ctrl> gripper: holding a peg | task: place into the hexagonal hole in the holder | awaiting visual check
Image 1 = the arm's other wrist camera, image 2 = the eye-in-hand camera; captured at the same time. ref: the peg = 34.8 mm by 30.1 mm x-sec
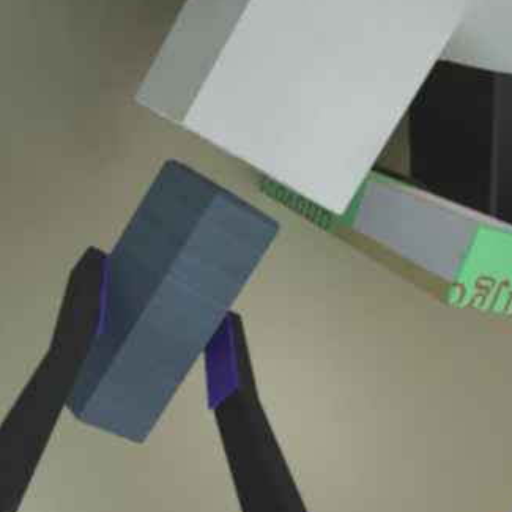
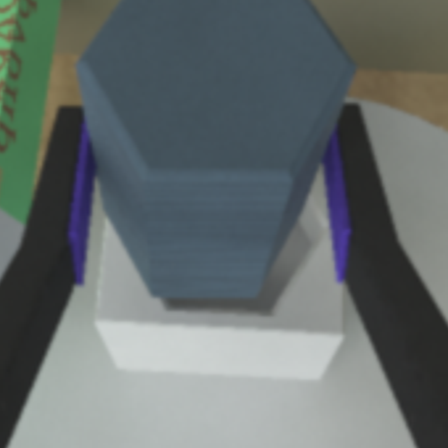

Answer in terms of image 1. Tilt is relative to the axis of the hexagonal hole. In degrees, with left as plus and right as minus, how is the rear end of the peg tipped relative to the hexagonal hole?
+2°
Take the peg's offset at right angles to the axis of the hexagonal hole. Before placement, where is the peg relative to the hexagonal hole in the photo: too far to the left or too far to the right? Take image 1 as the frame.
It's too far to the right.
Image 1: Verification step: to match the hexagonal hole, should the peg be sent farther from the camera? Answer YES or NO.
NO
